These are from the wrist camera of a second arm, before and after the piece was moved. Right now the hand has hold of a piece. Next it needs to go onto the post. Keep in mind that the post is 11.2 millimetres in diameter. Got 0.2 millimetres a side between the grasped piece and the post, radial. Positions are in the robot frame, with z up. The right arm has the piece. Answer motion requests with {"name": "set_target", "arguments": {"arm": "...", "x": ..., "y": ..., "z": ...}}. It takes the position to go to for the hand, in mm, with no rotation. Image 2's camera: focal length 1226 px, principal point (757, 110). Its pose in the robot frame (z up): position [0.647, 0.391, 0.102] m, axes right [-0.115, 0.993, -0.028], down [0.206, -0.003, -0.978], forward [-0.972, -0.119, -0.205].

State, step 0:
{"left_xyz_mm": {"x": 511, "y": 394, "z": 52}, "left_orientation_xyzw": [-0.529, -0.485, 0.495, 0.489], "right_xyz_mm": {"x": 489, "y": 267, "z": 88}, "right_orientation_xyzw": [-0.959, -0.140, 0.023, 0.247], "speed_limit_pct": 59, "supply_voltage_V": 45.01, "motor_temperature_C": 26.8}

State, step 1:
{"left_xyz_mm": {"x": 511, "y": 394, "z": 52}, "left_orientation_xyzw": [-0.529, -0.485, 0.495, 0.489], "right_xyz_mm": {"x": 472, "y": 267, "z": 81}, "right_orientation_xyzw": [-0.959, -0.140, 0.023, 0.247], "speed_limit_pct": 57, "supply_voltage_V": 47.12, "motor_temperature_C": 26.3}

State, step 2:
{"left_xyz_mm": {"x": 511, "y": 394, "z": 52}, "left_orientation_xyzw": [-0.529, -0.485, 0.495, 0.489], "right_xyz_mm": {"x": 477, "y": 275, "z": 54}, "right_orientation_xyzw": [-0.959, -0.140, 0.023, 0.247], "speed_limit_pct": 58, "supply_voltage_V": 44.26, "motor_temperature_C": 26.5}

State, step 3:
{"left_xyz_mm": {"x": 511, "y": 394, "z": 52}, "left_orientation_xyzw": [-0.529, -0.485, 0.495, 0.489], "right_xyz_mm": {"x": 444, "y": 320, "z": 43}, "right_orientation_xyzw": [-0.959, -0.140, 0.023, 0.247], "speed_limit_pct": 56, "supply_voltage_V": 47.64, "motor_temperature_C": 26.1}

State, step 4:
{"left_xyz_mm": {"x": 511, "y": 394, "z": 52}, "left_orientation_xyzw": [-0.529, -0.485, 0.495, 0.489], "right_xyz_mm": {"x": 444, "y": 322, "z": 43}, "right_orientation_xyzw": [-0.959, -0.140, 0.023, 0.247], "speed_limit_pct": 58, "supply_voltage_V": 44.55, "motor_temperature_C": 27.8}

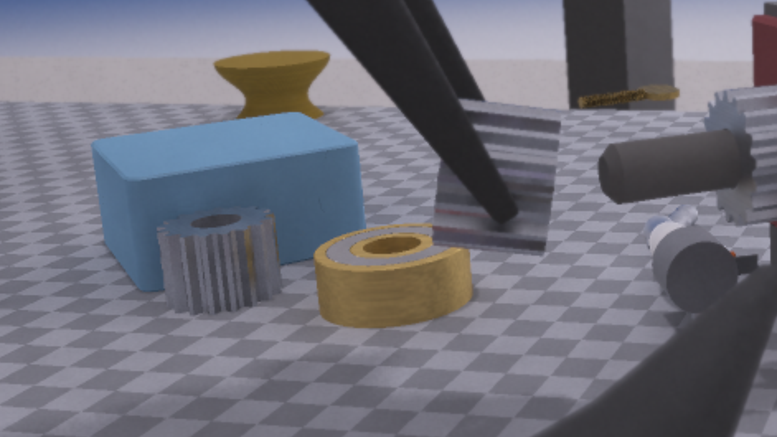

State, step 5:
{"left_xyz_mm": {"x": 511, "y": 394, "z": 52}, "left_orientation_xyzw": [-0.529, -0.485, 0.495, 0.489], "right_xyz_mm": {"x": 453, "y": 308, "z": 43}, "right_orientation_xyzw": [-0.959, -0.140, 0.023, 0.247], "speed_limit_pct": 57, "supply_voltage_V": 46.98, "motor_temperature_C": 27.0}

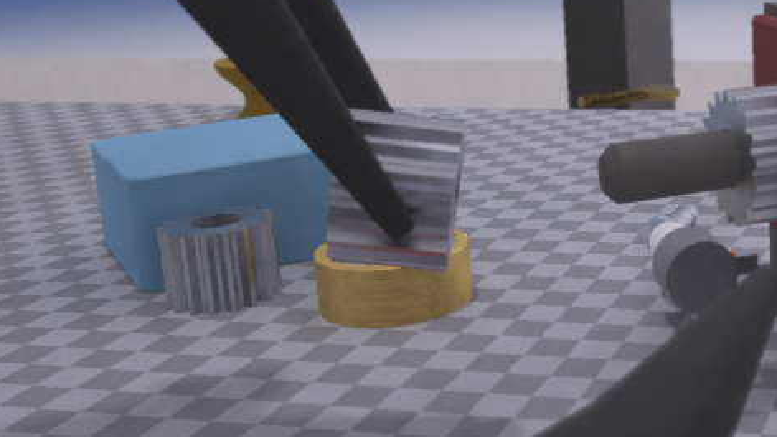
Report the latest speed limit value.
57%
